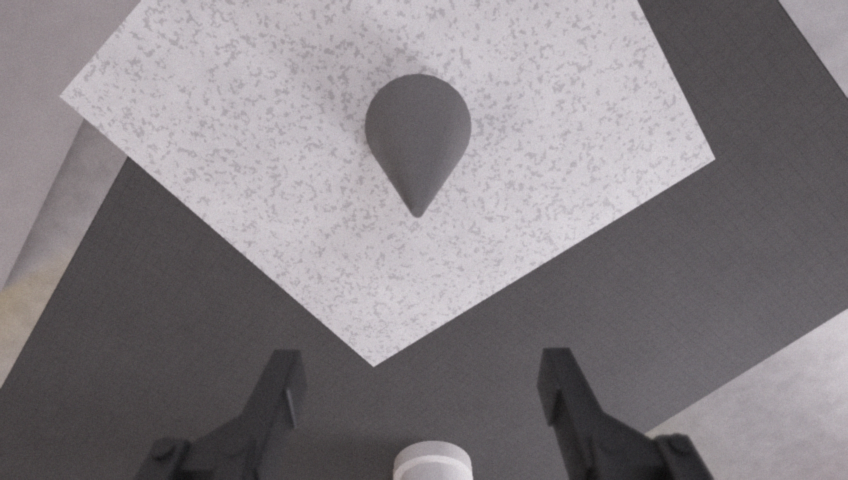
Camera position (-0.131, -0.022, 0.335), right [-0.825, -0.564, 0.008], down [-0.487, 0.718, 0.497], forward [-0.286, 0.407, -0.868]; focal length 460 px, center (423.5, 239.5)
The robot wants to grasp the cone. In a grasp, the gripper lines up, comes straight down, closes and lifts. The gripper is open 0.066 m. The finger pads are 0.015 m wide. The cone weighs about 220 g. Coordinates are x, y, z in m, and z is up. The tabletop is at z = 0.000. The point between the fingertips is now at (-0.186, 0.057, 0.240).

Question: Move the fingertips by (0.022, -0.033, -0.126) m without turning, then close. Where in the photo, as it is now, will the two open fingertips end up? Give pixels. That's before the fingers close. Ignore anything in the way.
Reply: (352, 111) and (490, 110)

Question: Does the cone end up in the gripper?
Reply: No.
